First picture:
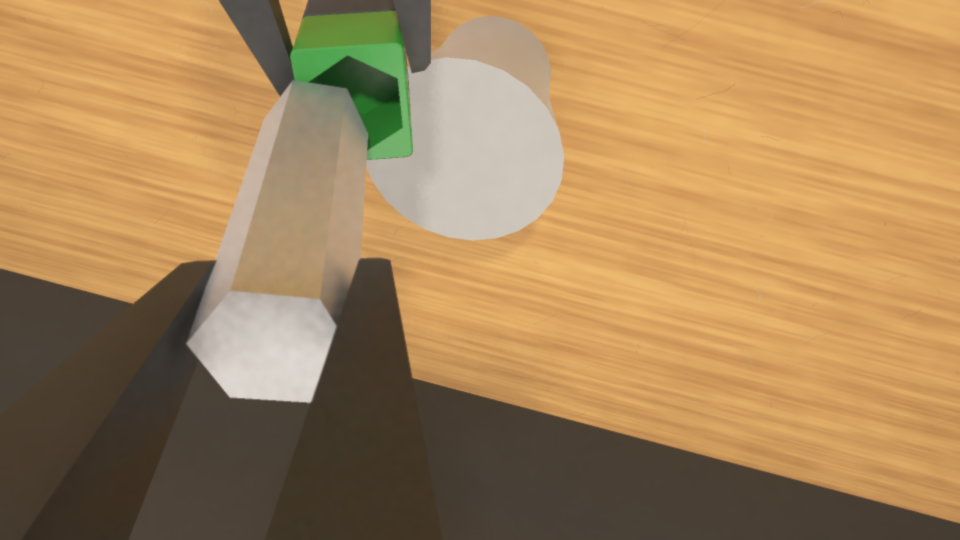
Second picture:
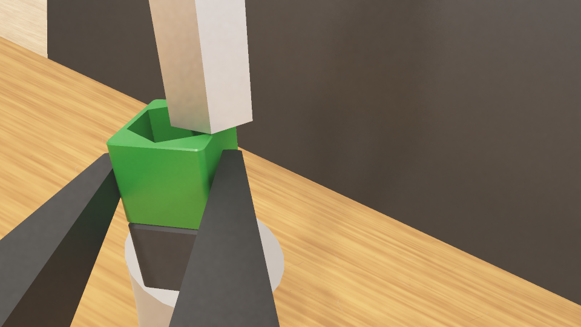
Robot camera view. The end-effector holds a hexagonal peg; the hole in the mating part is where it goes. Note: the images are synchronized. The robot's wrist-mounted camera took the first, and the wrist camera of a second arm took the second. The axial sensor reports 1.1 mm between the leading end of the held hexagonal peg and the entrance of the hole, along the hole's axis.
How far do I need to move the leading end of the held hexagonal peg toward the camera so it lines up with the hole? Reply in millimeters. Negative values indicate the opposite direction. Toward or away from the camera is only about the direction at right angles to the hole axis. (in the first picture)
6

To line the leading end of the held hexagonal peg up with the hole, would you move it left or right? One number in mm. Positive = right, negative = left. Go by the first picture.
8

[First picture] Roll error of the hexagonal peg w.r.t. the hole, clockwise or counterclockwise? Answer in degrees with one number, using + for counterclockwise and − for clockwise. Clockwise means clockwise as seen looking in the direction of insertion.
17

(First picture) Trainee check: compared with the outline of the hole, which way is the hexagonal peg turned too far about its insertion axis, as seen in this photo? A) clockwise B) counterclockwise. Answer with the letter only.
B

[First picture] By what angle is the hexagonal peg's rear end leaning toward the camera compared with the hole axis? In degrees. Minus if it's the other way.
0

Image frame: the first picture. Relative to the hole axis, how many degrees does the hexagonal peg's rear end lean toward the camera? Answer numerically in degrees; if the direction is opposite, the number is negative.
0
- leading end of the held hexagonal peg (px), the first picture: (316, 126)
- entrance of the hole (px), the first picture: (354, 106)
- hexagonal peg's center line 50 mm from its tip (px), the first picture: (293, 243)
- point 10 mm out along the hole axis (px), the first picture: (353, 125)
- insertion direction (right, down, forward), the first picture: [-0.11, -0.59, 0.80]
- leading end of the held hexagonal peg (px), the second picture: (212, 113)
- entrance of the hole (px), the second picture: (175, 121)
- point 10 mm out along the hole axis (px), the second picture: (169, 85)
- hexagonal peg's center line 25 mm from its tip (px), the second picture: (201, 18)
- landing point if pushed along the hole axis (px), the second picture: (213, 117)
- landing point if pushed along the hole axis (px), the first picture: (317, 124)

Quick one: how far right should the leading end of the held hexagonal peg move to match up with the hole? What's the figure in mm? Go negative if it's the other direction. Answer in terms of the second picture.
-10

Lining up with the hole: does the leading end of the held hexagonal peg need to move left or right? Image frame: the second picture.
left
